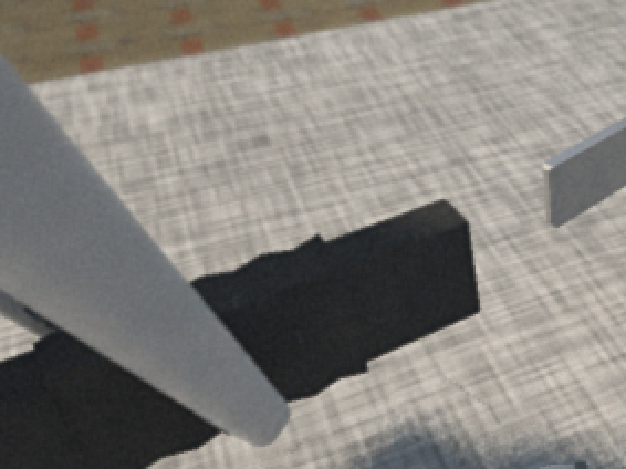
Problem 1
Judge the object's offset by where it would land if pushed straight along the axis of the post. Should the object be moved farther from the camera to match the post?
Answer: No
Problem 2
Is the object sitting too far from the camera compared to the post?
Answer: Yes
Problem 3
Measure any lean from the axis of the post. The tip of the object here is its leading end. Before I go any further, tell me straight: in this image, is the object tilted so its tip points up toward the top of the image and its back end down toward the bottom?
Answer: No
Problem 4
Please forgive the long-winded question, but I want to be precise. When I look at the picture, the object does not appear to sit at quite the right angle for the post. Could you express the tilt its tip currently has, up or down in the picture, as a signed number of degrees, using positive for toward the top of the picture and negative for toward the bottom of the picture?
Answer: -8°
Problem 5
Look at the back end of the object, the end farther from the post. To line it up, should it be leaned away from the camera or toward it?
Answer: Toward it
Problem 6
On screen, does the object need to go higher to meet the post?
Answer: Yes
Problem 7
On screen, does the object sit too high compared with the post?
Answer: No
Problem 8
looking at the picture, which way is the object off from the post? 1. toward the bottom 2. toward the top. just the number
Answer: 1
